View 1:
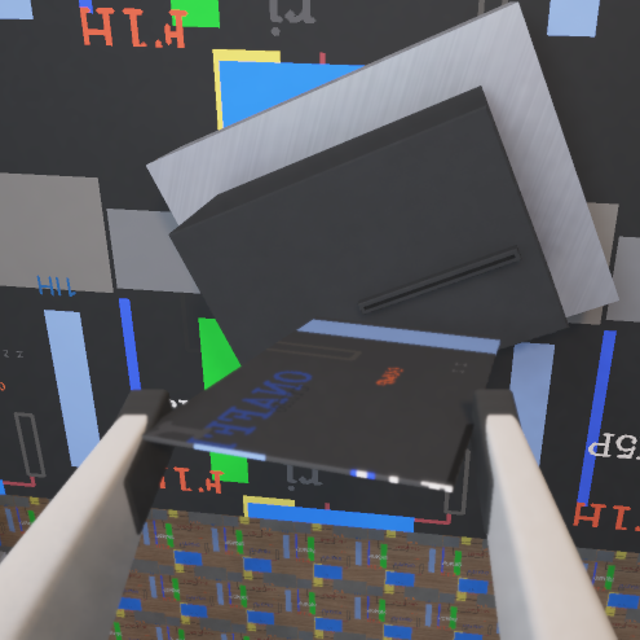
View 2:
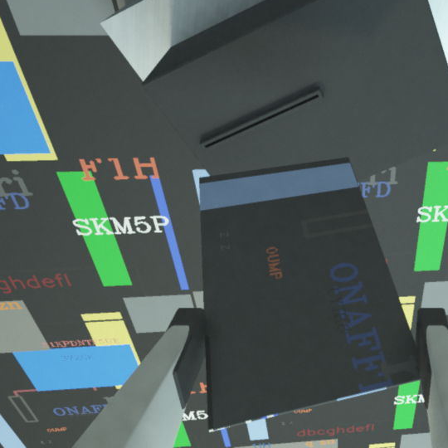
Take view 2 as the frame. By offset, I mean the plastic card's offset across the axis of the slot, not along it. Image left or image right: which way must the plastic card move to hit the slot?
Image left
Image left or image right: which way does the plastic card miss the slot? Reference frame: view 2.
Image right
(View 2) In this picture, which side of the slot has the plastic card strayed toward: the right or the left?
It has strayed toward the right.
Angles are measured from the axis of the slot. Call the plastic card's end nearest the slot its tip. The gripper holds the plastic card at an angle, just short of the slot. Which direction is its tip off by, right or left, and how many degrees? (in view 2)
Left, 12 degrees
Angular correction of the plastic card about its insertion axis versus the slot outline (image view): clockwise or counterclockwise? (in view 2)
counterclockwise
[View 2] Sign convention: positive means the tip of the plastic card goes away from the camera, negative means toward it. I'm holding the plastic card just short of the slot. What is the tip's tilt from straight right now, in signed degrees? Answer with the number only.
-10
